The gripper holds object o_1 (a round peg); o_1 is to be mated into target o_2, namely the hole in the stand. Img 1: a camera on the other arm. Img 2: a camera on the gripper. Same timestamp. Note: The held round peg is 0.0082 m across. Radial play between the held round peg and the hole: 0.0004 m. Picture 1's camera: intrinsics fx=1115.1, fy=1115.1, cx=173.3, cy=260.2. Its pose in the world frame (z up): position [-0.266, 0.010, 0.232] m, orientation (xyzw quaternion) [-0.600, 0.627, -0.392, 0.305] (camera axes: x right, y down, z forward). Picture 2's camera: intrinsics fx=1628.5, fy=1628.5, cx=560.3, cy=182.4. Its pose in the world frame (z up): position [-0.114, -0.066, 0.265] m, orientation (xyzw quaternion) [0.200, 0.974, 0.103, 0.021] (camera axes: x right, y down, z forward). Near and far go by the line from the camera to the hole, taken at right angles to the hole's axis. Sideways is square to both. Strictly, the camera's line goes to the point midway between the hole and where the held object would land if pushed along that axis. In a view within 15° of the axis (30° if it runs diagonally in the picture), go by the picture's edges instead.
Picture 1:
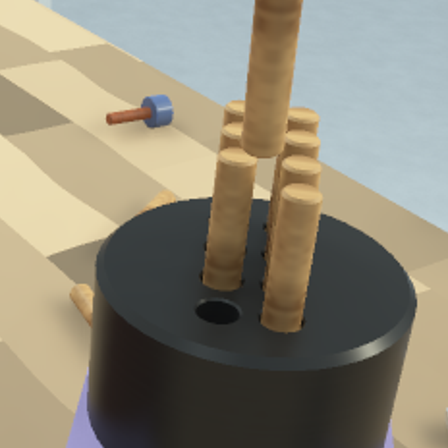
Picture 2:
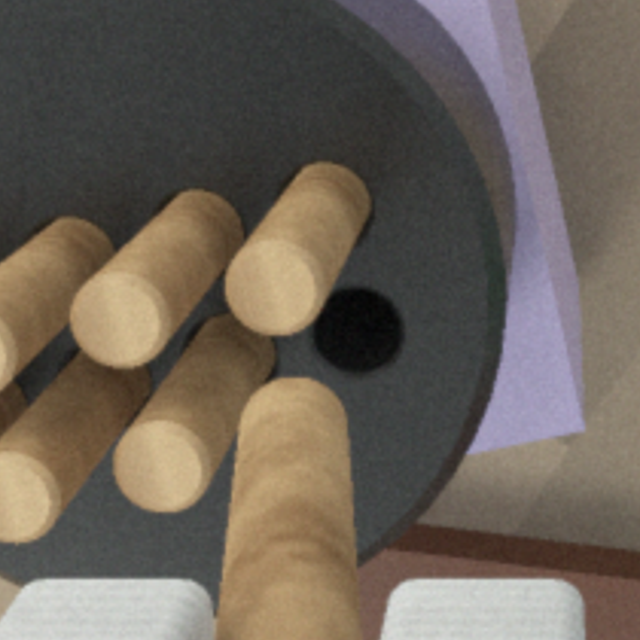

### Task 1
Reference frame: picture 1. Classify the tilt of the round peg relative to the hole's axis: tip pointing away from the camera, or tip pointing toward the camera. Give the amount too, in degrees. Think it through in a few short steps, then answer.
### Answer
If it were straight, the round peg would be seen about 66° from end-on
It's seen about 57° from end-on
Its rear end leans 66 - 57 = 9° toward the camera, so its tip points away from the camera
=> Away, 9 deg

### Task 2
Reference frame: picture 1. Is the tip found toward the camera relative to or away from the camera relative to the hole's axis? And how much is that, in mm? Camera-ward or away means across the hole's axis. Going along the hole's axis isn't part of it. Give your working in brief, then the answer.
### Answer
Picture 1: tip at (262, 148), hole at (218, 310)
Picture 2: tip at (293, 424), hole at (356, 332)
Let g be the gap along the axis, d the offset away from picture 1's camera, and s the offset to the right in picture 1
s ≈ 4.3 mm
In picture 1 it looks 31.4 mm out along the axis: 0.84 g + 0.54 d - 0.01 s = 31.4
In picture 2 it looks -1.8 mm across the axis (right is positive): -0.83 d - 0.56 s = -1.8
Solving: g = 37.9 mm, d = -0.7 mm
=> Toward, 0.7 mm

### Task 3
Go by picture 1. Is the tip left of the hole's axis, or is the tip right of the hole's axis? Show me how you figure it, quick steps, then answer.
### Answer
Tip at (262, 148), hole at (218, 310)
Gap along the axis ≈ 37.8 mm
Pushed straight in, it lands at (238, 315)
Its miss has a component of 20.7 px right
Scale that way ≈ 4.85 px/mm
Offset = 20.7 / 4.85 = 4.3 mm
=> Right
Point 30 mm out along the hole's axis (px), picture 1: (235, 181)
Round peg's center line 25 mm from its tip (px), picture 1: (275, 28)
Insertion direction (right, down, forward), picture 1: [-0.09, 0.86, 0.51]
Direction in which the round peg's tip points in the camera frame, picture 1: [-0.05, 0.78, 0.63]
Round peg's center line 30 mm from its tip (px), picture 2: (289, 597)
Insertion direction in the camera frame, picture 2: [0.00, -0.21, 0.98]
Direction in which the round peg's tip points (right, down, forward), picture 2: [-0.15, -0.20, 0.97]
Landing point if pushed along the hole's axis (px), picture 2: (354, 291)
